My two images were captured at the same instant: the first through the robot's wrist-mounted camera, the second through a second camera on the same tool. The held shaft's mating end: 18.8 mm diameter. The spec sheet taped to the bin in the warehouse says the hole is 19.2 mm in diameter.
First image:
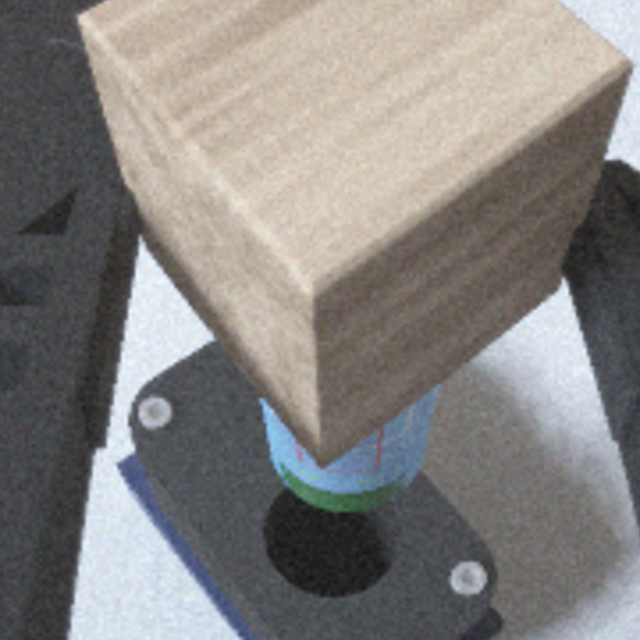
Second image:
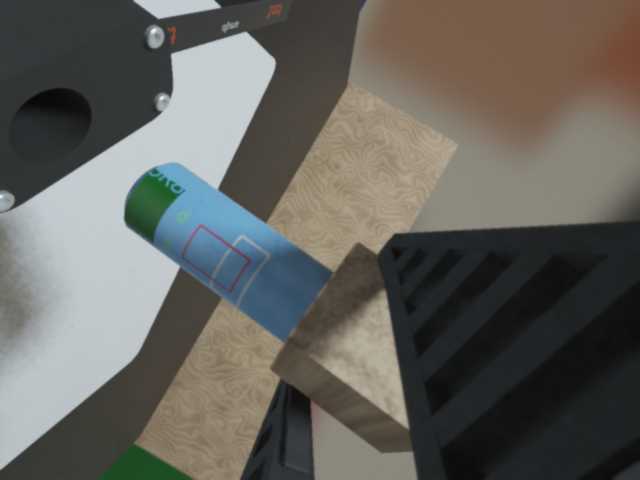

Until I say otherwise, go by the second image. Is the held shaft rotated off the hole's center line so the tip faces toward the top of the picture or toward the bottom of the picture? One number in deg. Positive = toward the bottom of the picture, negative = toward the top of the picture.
2.0
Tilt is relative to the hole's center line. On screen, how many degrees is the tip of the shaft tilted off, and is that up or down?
2.0°, down
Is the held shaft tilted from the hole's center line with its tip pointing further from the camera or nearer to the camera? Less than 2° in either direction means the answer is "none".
none
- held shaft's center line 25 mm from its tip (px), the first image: (348, 366)
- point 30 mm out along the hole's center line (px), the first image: (341, 470)
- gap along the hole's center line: 24.1 mm
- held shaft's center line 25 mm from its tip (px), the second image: (236, 254)
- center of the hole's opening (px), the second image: (53, 127)
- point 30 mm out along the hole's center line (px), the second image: (156, 207)
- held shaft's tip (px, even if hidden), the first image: (347, 444)
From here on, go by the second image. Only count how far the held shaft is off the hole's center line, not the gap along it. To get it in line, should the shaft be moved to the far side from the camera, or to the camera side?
To the camera side, 5.0 mm.
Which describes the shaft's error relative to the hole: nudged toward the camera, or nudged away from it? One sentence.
It's nudged away from the camera.
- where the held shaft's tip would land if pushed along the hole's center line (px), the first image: (339, 498)
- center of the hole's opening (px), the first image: (332, 532)
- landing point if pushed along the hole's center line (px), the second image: (72, 131)
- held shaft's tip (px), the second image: (150, 192)
